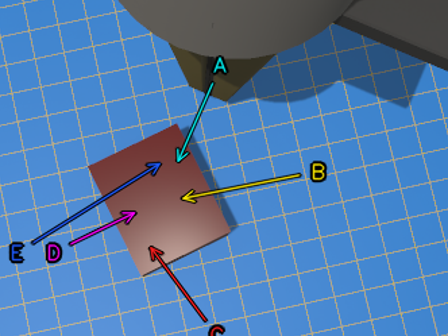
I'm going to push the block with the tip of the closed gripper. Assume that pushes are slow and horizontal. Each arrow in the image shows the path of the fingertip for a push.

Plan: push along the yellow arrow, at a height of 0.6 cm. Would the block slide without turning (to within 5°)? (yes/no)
yes
